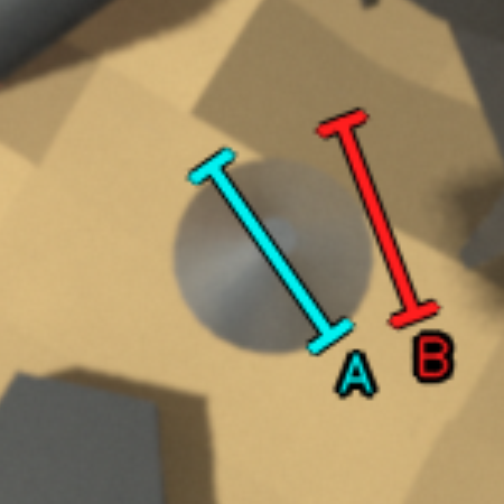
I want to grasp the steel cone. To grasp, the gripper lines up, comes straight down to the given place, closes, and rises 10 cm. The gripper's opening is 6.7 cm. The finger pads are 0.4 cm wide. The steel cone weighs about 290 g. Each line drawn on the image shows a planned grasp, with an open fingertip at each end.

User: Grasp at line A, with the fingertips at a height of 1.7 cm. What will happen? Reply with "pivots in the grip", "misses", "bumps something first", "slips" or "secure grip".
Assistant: slips
